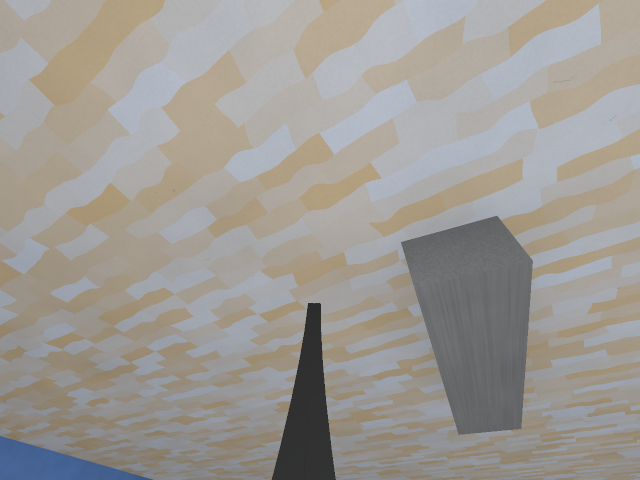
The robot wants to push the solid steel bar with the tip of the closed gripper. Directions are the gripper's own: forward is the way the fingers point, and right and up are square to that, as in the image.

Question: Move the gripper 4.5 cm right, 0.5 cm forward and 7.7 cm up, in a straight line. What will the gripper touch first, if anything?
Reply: Nothing

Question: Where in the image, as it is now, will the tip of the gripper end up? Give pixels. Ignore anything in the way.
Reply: [453, 150]

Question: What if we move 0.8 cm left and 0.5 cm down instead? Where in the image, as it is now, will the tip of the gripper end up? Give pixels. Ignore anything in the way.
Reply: [298, 317]
